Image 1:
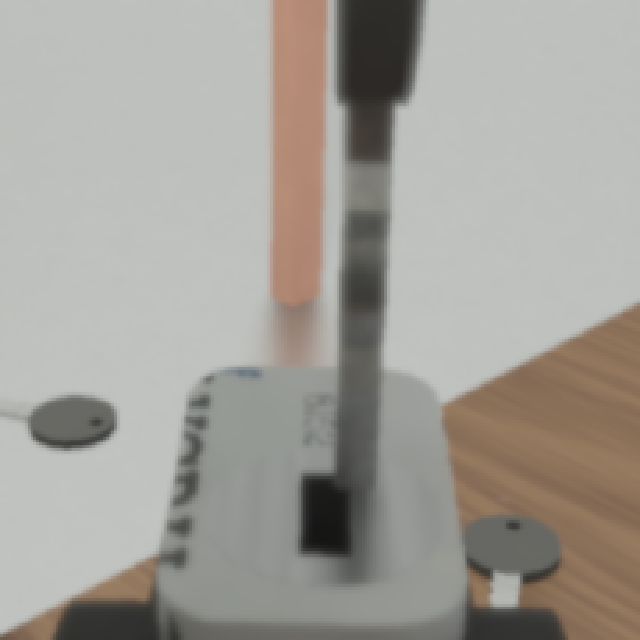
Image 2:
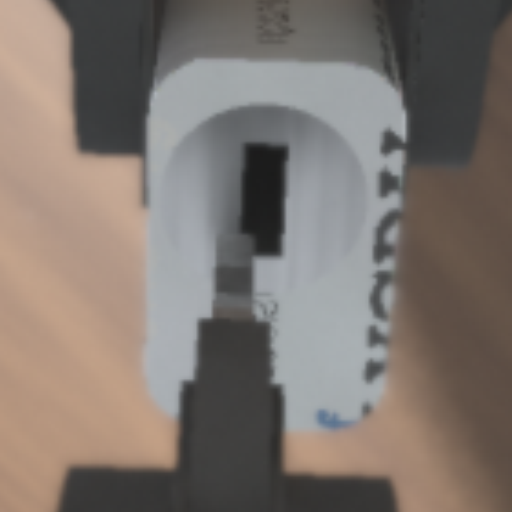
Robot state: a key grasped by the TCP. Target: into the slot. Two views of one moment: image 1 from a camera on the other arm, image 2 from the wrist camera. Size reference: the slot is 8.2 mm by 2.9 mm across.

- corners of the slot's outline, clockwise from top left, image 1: (300, 473), (349, 474), (352, 557), (297, 556)
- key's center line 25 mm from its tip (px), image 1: (369, 63)
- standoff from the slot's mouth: 0.2 mm
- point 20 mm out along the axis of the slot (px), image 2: (263, 354)
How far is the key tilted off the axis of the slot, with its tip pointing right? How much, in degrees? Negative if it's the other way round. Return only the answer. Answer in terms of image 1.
0
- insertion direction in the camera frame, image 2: [0.02, -0.41, 0.91]
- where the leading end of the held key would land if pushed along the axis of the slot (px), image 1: (354, 479)
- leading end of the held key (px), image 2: (234, 250)
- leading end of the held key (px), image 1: (354, 477)
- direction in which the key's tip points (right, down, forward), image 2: [0.02, -0.41, 0.91]
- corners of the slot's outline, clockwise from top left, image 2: (243, 142), (288, 143), (283, 257), (238, 255)
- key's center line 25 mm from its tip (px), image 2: (228, 459)
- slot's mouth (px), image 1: (324, 513)
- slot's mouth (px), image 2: (263, 200)
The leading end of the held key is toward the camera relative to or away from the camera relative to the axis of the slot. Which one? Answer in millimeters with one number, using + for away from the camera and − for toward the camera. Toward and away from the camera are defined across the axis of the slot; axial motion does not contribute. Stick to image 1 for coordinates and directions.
+3.7
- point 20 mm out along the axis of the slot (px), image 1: (333, 183)
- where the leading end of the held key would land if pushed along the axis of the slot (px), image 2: (234, 249)
